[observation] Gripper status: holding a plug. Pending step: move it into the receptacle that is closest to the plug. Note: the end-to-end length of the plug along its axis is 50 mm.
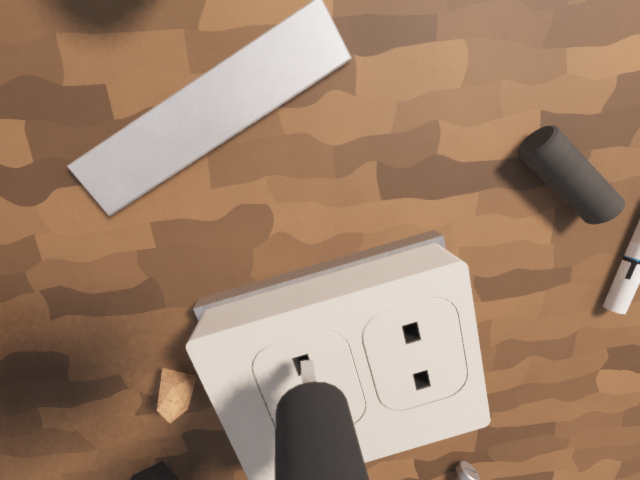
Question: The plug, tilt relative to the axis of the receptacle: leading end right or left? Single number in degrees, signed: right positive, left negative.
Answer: -2
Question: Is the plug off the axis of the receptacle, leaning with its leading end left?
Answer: Yes
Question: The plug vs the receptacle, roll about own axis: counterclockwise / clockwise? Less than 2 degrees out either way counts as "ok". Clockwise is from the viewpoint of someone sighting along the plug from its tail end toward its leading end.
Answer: Clockwise
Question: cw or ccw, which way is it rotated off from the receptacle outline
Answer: cw
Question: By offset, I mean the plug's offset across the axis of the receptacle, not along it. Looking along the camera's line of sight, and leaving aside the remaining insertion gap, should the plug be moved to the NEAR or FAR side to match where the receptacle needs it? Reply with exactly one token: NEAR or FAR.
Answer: FAR
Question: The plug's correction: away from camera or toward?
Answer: Away from the camera.
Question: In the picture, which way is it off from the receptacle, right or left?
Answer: left
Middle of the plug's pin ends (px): [307, 395]
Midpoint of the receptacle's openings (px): [311, 388]
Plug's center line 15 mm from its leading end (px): [311, 432]
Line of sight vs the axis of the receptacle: 41 degrees
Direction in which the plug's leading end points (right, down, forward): [-0.12, -0.25, 0.96]
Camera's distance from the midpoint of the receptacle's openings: 13.2 cm
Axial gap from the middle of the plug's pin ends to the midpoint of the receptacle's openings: 10.1 mm
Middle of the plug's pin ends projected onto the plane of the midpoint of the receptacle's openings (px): [306, 375]
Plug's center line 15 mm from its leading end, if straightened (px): [309, 433]
